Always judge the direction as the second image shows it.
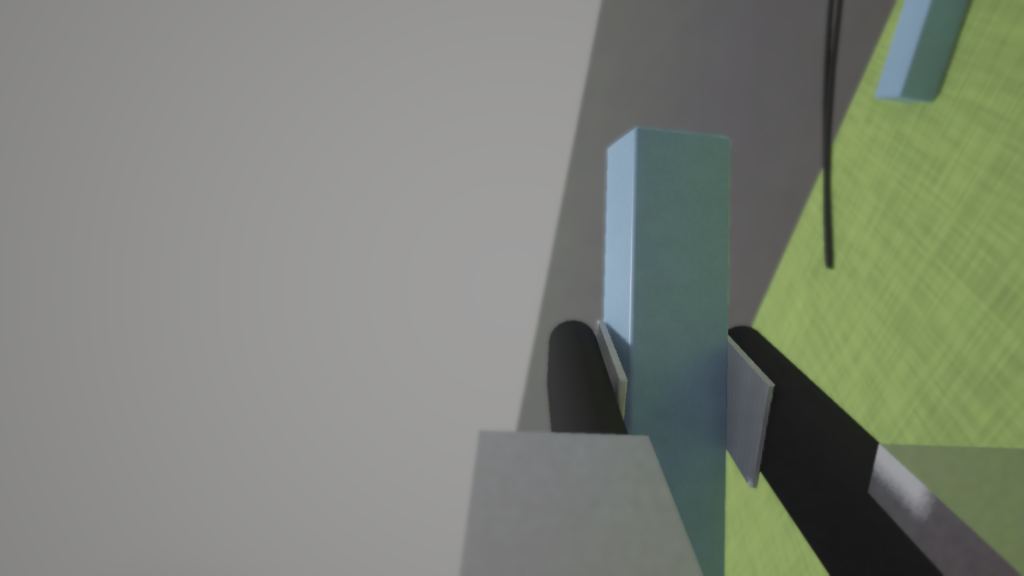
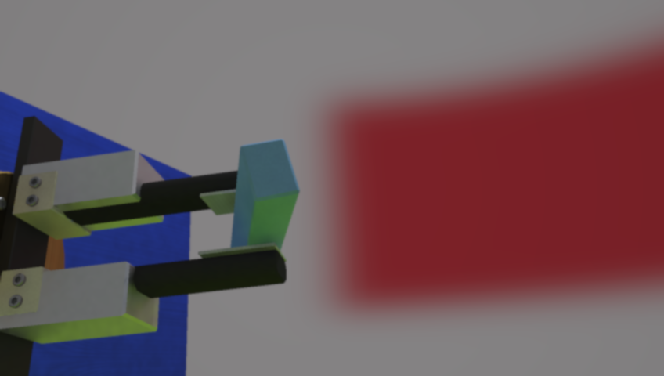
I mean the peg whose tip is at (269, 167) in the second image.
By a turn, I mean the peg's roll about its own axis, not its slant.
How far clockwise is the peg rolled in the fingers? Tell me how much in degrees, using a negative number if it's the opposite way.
-13
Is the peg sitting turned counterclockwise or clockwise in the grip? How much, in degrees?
counterclockwise, 13 degrees
